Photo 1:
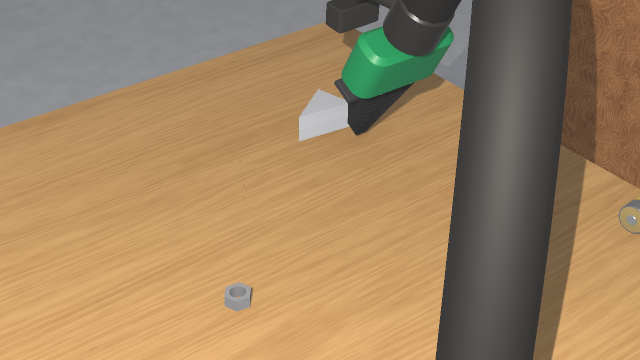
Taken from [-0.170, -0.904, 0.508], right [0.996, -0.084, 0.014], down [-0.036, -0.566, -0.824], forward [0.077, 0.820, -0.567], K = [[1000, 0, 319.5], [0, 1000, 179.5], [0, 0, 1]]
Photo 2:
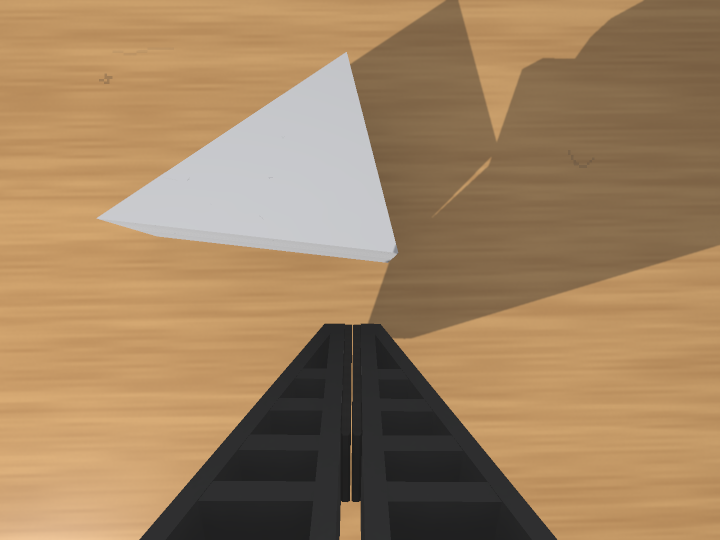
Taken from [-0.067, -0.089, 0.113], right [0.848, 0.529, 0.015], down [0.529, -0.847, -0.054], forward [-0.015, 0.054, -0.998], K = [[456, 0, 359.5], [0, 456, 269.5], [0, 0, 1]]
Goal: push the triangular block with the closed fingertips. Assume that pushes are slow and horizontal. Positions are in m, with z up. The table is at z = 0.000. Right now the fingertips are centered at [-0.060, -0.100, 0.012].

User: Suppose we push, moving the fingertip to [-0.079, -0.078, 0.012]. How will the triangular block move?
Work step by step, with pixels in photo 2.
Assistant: The push goes from [352, 352] to [333, 222].
In photo 2, it goes mostly up.
The center of mass is at [290, 189].
The push's line passes right of the center of mass.
Pushing up, right of the center of mass, turns it counterclockwise.
Answer: It slides, and turns counterclockwise by about 20° (seen from above).

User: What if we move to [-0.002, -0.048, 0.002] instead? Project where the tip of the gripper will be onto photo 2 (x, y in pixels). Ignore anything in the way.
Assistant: [666, 293]

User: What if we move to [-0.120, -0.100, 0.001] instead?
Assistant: [144, 216]

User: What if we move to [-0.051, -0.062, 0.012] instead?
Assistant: [477, 228]

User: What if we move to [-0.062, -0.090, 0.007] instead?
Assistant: [369, 309]

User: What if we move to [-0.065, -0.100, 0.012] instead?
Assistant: [333, 341]
